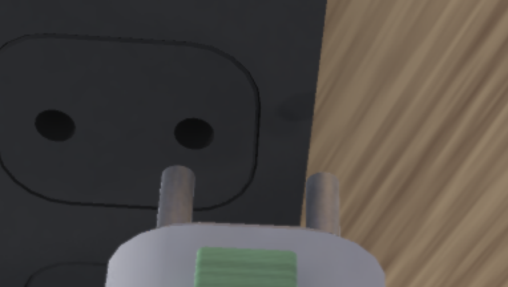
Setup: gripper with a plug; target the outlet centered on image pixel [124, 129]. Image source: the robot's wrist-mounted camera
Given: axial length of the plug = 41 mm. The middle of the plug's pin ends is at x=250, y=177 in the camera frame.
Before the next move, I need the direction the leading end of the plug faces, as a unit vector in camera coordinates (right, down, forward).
[0.02, -0.84, 0.55]

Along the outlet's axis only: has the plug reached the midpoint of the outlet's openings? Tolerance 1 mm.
no

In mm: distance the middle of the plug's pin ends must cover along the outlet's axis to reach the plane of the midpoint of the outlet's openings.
8 mm

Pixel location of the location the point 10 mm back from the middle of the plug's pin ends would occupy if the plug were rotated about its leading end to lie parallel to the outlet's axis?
x=248, y=230

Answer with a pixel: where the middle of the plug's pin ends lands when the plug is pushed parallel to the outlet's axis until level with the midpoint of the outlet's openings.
x=252, y=136

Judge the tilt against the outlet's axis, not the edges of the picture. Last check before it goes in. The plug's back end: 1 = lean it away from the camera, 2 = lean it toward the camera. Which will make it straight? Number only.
2

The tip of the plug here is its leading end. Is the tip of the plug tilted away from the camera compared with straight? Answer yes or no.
no

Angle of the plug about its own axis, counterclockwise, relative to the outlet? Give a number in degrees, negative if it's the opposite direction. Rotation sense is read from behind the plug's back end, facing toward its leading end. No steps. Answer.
0.7

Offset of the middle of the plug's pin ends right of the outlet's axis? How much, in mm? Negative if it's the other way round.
17

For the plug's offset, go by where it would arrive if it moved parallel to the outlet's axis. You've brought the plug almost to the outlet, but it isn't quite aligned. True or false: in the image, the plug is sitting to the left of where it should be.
False

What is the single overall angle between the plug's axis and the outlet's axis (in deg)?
7.0
